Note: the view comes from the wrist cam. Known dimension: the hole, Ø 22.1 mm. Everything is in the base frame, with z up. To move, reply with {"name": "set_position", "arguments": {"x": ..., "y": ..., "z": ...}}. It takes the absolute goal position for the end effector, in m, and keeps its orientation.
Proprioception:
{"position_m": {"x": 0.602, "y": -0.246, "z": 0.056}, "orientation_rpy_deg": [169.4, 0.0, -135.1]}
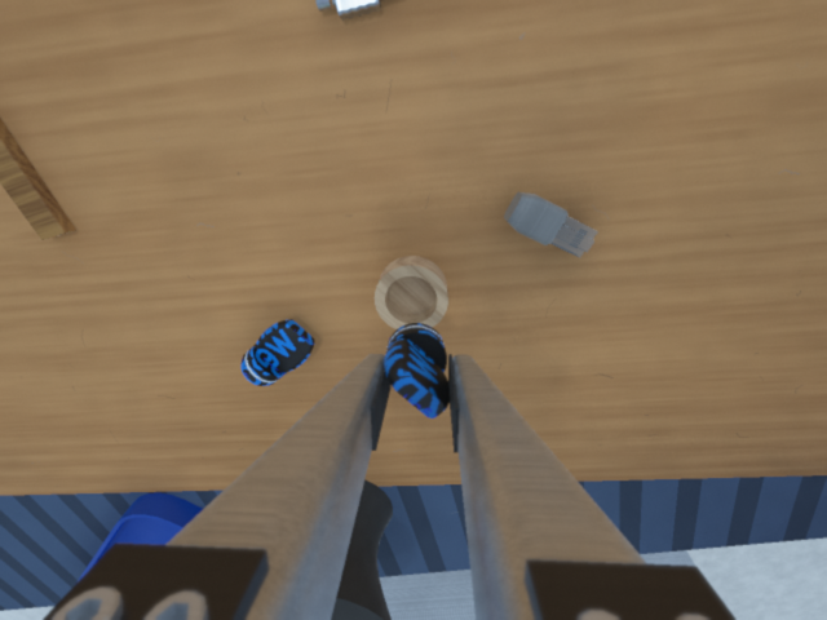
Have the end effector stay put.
{"name": "set_position", "arguments": {"x": 0.602, "y": -0.246, "z": 0.056}}
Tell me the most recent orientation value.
[169.4, 0.0, -135.1]
